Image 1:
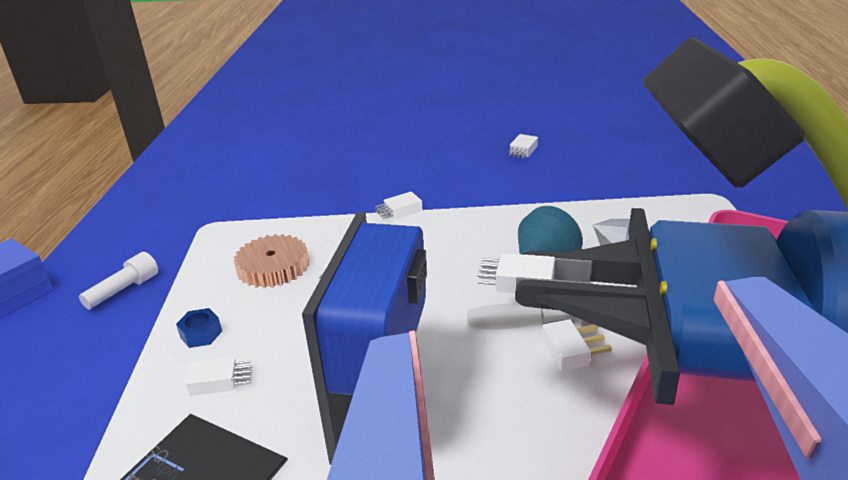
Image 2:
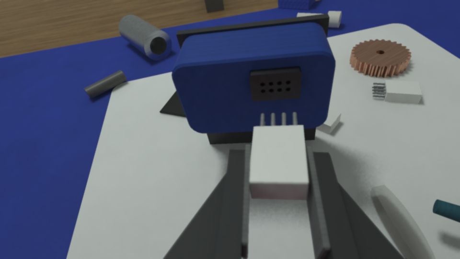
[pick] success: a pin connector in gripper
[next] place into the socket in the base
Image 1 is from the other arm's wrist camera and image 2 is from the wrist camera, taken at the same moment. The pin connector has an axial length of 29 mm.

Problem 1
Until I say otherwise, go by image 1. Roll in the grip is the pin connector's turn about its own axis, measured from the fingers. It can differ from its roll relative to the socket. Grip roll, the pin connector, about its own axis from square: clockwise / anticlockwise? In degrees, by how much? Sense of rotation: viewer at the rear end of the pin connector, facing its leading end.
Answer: Anticlockwise, 7 degrees
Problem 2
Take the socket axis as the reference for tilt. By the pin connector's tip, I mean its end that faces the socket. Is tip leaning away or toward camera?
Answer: away
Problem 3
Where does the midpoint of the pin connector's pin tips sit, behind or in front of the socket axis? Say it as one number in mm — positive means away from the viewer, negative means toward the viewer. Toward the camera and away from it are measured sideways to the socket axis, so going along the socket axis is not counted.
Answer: -2.9
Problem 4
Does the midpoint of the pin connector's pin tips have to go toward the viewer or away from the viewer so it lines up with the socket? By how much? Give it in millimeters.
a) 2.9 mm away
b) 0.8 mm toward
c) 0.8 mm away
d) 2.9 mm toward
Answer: a
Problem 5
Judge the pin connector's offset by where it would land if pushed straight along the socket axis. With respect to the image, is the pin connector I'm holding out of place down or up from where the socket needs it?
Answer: up
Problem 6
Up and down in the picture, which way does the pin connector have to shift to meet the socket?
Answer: Down
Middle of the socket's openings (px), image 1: [422, 276]
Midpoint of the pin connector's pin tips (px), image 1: [479, 270]
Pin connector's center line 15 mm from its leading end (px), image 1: [516, 273]
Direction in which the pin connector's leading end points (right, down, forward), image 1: [-0.96, -0.06, 0.25]
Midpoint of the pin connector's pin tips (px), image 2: [278, 118]
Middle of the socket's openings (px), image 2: [275, 87]
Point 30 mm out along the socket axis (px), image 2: [279, 141]
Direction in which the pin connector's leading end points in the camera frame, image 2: [0.13, -0.69, 0.71]
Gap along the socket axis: 24.0 mm
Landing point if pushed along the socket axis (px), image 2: [275, 77]
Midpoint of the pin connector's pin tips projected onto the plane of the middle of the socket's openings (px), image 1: [421, 266]
